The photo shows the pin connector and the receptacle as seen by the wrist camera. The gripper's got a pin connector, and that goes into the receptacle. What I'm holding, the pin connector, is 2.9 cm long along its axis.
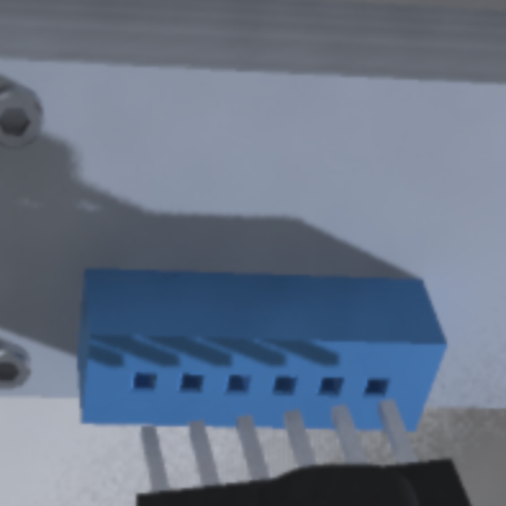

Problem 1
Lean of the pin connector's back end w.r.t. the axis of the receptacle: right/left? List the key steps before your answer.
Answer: Leading end at (267, 418)
10 mm back along its center line: (289, 490)
If it were straight, that would be at (282, 486)
The difference has a component of 6.4 px right
At about 10.18 px/mm, that's 6.4 / 10.18 = 0.6 mm
Its back end leans asin(0.6 / 10) = 3° that way, so its leading end points left
Answer: right

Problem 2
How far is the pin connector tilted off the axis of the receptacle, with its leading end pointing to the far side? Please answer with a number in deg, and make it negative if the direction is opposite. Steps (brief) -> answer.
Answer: If it were straight, the pin connector would be seen about 44° from end-on
It's seen about 49° from end-on
Its back end leans 49 - 44 = 5° to the far side, so its leading end points to the near side
Answer: -5

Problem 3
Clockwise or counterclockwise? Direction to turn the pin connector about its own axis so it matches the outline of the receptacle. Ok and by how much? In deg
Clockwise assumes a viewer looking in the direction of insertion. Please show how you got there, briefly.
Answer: Across its leading end, its midline runs from (140, 432) to (392, 404)
Matched to the receptacle, that would run from (141, 423) to (389, 412)
So it's rolled about 5° counterclockwise
Answer: clockwise, 5 degrees

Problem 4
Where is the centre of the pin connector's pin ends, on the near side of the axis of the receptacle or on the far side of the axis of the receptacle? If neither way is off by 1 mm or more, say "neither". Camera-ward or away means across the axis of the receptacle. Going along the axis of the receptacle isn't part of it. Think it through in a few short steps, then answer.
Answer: Leading end at (267, 418), receptacle at (260, 385)
Gap along the axis ≈ 5.1 mm
Pushed straight in, it lands at (260, 385)
Its miss has a component of 0.5 px to the far side
Scale that way ≈ 6.94 px/mm
Offset = 0.5 / 6.94 = 0.1 mm
Answer: neither

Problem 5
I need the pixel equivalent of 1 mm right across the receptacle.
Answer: 9.4

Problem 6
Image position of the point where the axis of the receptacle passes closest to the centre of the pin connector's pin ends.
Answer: (267, 417)
